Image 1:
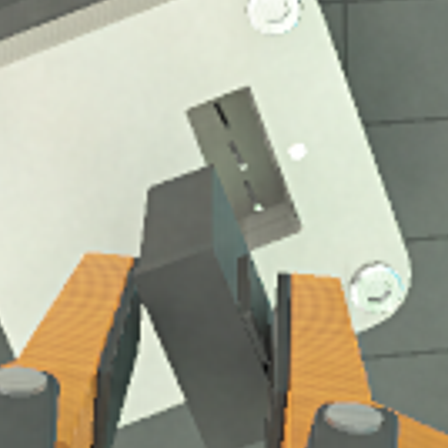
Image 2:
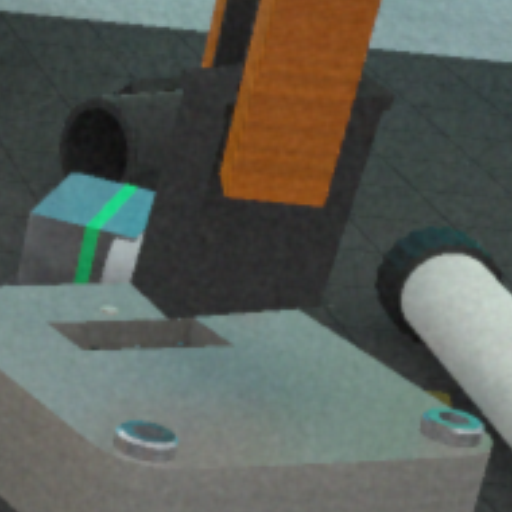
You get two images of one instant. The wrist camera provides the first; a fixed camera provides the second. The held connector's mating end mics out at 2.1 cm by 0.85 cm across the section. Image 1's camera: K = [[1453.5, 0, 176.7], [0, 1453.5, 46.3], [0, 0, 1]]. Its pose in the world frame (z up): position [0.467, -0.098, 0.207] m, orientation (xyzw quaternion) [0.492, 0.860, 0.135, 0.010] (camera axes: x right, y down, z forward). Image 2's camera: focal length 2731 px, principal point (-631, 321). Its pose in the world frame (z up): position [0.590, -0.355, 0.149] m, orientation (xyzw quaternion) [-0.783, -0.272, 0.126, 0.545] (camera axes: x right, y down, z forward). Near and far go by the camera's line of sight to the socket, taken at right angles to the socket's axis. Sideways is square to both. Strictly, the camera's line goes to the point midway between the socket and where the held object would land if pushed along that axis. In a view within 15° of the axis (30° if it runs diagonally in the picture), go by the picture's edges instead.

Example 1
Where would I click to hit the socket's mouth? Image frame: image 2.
(140, 334)
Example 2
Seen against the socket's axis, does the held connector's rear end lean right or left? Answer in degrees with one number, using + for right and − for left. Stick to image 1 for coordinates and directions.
-8
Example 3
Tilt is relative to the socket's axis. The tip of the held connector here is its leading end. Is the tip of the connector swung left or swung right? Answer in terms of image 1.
It's swung right.
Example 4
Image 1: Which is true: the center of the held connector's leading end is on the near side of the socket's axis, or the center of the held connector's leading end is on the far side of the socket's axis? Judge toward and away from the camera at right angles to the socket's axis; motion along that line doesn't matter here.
Far side
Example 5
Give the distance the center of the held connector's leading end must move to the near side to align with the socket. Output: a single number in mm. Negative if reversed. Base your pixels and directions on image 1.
4.7
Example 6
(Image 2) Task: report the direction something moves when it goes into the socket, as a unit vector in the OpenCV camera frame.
[-0.10, 0.92, 0.37]
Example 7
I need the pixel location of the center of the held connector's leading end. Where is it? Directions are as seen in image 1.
(212, 249)
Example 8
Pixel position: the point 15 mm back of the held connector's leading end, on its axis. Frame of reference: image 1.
(211, 301)
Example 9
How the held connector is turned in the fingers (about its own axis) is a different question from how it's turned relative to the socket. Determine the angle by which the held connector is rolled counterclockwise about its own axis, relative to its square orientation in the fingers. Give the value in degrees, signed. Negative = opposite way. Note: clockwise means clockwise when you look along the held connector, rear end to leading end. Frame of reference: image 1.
26
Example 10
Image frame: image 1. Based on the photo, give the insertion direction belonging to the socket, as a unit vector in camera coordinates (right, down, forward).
[-0.12, -0.24, 0.96]
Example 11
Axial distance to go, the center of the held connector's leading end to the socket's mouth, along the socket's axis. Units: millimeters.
7.9 mm
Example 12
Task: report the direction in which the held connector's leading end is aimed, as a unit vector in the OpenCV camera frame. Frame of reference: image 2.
[-0.10, 0.86, 0.50]
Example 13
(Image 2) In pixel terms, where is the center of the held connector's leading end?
(224, 296)
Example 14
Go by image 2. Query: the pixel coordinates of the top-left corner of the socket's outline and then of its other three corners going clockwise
(45, 322), (194, 318), (235, 345), (83, 350)
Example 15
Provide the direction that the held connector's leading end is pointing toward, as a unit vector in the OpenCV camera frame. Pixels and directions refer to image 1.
[0.02, -0.26, 0.97]
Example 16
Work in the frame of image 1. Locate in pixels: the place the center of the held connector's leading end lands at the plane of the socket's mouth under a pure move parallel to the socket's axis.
(203, 226)
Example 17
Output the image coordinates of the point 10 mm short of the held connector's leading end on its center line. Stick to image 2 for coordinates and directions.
(246, 222)
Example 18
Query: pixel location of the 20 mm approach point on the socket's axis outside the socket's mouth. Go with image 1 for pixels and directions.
(273, 227)
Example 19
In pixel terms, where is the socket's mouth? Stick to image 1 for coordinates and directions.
(245, 171)
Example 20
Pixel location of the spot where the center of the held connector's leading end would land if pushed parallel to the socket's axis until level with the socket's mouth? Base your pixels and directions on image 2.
(209, 357)
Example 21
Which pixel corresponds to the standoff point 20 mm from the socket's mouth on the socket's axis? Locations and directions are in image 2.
(174, 179)
